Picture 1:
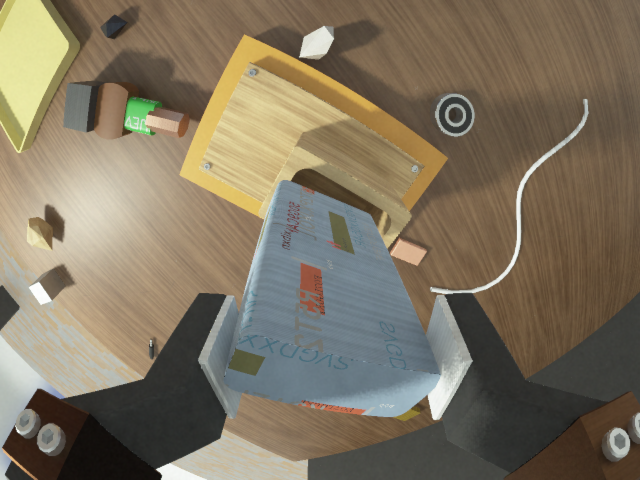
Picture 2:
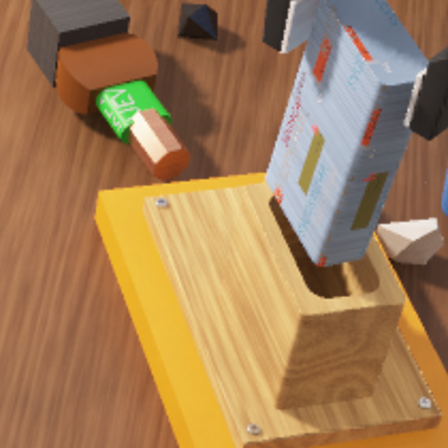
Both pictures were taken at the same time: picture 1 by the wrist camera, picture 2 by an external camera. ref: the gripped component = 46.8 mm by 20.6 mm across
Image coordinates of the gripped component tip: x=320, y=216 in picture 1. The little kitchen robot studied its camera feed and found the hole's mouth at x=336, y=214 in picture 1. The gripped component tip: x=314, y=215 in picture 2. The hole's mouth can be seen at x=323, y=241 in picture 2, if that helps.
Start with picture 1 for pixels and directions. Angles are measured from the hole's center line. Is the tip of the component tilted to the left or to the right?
The tip is tilted to the left.

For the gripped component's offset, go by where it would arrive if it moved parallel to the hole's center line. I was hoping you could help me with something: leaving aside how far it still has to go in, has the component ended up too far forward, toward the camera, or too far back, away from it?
forward

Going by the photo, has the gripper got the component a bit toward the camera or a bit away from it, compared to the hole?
A bit toward the camera, 2 mm.

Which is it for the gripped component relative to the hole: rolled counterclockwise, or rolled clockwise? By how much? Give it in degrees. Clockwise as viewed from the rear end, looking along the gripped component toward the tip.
counterclockwise, 6°

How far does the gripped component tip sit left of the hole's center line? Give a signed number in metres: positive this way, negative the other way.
0.007

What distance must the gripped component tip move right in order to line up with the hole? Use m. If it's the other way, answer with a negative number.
0.007

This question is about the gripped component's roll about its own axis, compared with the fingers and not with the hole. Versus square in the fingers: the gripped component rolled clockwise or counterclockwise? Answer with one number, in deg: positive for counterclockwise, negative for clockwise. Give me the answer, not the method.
-26
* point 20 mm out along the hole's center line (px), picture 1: x=337, y=234
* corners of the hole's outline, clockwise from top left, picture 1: x=301, y=162, x=396, y=219, x=365, y=260, x=273, y=211
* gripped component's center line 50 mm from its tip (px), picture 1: x=327, y=283
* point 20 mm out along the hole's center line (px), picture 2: x=334, y=202
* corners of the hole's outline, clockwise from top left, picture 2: x=263, y=194, x=333, y=186, x=385, y=291, x=313, y=300
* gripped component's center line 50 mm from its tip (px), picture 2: x=348, y=116
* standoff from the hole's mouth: 0.006 m
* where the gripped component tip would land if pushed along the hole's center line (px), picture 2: x=310, y=227
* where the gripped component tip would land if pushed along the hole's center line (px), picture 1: x=320, y=211

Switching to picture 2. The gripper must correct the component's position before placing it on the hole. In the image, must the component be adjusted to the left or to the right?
To the right

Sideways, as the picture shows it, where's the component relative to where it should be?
Too far left

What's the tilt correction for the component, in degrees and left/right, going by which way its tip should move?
3° right
